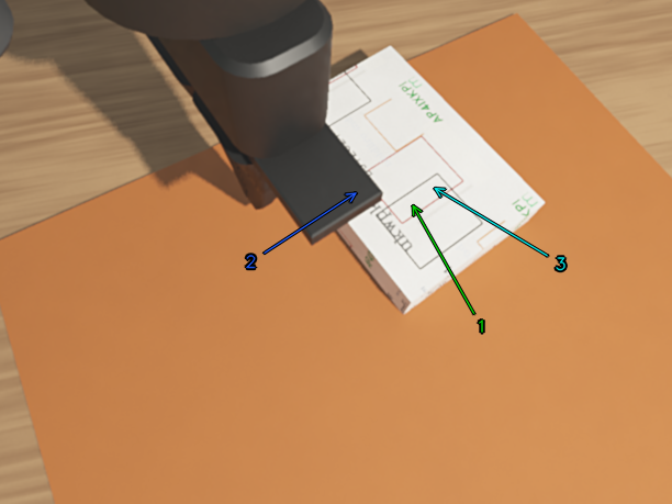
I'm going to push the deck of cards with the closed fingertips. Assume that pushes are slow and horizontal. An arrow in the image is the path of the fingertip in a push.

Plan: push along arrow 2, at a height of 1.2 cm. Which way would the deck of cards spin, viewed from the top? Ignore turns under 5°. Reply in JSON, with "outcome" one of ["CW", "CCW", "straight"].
{"outcome": "straight"}
